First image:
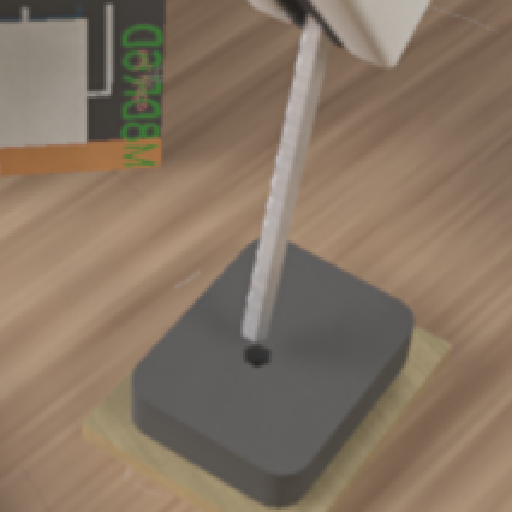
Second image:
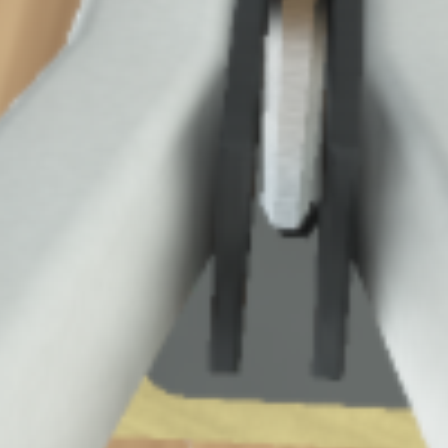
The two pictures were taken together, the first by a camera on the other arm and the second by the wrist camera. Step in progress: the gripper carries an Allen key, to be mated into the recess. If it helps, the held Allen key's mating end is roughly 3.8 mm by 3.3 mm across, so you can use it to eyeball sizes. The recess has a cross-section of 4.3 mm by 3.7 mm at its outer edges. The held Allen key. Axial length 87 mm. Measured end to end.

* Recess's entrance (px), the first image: [257, 355]
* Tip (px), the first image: [254, 333]
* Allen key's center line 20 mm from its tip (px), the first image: [278, 218]
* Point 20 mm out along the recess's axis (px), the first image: [267, 259]
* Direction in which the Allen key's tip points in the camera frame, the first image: [-0.17, 0.80, 0.57]
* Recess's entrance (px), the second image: [297, 215]
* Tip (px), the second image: [286, 208]
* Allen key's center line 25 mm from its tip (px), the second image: [291, 124]
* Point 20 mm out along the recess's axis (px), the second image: [301, 201]
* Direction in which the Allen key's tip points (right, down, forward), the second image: [-0.06, 0.38, 0.92]
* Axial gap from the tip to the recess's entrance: 3.8 mm
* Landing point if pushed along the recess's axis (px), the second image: [285, 210]
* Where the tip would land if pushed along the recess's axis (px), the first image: [252, 350]
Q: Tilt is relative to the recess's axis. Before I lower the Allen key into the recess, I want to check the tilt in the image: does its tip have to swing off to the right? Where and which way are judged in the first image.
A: Yes
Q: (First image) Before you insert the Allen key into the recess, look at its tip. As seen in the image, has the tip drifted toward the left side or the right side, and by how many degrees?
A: The left side, 5 degrees
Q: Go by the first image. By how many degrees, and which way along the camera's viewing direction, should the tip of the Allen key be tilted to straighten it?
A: 10° away from the camera
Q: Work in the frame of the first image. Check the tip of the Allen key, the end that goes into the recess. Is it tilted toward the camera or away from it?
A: Toward the camera
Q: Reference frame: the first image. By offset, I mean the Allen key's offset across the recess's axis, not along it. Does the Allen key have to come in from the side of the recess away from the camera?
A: Yes
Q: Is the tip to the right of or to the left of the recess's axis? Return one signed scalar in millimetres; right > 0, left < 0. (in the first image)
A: -0.7
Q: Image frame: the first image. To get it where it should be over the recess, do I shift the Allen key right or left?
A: right
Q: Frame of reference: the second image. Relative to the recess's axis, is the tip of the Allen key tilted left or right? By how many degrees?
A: 0°
